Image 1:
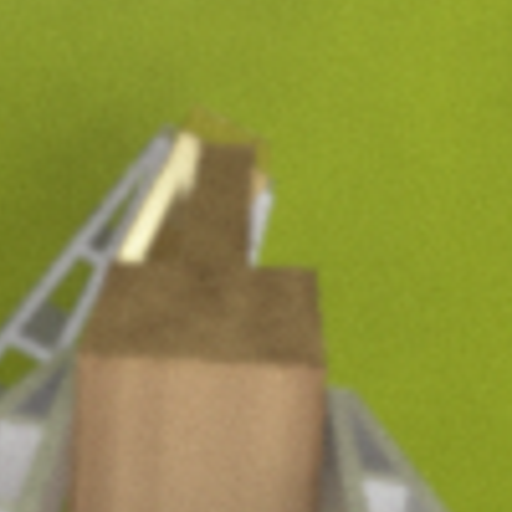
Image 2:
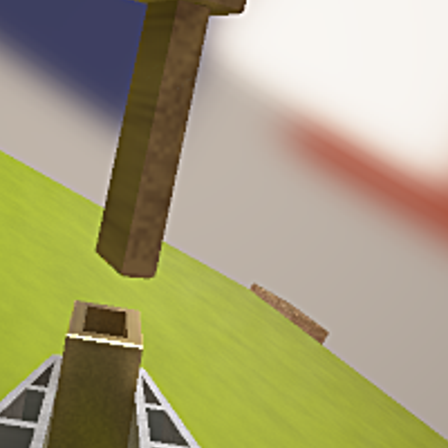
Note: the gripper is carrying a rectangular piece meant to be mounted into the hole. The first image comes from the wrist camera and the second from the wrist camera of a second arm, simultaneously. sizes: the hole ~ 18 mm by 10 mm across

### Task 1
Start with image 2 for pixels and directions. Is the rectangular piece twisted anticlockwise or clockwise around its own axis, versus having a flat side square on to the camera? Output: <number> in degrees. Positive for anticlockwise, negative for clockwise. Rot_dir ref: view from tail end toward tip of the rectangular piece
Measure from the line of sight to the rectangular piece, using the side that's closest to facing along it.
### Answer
27
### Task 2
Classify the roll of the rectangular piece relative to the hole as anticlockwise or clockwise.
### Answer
anticlockwise
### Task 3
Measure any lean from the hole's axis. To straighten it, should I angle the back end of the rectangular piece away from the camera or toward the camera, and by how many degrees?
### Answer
Away from the camera, 2 degrees
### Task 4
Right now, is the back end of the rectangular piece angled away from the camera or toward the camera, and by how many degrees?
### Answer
Toward the camera, 2 degrees
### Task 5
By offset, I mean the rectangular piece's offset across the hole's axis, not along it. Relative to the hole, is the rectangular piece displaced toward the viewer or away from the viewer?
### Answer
Away from the viewer
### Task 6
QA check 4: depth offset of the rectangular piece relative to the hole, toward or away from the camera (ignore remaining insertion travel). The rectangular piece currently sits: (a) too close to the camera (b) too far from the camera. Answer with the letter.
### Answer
b
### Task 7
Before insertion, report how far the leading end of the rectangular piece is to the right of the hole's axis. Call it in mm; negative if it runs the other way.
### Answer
2.0
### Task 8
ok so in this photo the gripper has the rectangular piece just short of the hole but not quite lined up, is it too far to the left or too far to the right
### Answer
too far to the right
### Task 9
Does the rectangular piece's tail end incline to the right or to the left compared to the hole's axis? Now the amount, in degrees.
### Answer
right, 3°
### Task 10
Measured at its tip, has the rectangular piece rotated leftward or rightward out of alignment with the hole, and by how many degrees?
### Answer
Leftward, 3°
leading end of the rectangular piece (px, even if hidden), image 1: (224, 195)
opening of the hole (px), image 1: (191, 220)
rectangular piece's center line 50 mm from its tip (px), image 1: (212, 309)
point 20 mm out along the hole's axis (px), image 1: (181, 254)
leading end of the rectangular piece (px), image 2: (123, 267)
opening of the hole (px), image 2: (106, 321)
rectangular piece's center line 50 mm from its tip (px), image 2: (164, 72)
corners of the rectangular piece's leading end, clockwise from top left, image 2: (99, 256), (124, 258), (149, 278), (122, 276)
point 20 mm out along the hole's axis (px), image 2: (119, 235)
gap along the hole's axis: 10.8 mm
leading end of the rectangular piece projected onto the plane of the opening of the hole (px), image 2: (116, 310)
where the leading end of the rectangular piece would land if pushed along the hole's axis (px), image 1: (227, 179)
